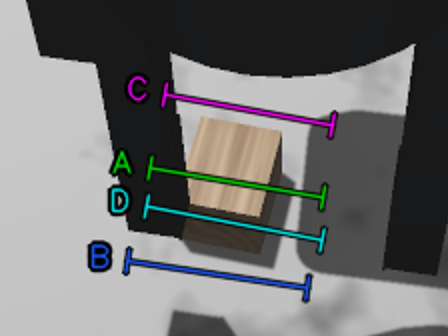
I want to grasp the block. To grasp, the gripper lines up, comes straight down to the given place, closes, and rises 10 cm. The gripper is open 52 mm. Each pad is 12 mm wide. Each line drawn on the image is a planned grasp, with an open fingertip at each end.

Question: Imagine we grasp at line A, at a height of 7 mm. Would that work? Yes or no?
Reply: Yes
